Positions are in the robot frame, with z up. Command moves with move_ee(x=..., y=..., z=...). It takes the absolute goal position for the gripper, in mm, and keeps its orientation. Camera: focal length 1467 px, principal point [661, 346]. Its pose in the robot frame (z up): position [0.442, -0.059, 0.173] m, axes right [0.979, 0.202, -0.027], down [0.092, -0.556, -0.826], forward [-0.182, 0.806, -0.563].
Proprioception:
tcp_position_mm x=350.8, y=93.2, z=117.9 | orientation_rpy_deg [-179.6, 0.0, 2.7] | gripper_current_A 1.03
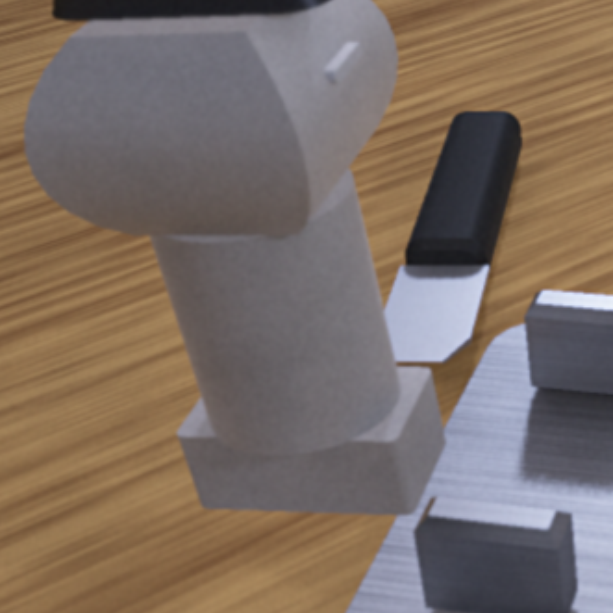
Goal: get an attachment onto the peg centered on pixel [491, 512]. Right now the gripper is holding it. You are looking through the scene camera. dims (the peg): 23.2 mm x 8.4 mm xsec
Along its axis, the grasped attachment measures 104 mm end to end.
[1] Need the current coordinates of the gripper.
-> x=350.8, y=93.2, z=117.9

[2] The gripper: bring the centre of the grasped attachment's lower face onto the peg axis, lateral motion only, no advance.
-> move_ee(x=371.8, y=103.3, z=117.9)

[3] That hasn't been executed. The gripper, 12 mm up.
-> move_ee(x=350.8, y=93.2, z=129.9)
